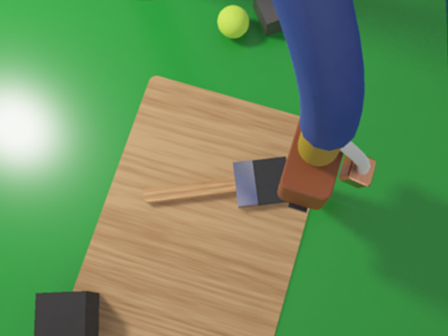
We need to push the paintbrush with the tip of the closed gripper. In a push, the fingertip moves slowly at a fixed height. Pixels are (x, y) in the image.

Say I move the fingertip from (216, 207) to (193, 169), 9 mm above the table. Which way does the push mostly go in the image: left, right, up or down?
up

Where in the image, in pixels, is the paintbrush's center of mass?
(235, 185)

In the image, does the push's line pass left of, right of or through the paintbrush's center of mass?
Left of it

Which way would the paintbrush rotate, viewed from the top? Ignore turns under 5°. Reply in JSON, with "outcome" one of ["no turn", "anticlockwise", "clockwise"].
{"outcome": "clockwise"}
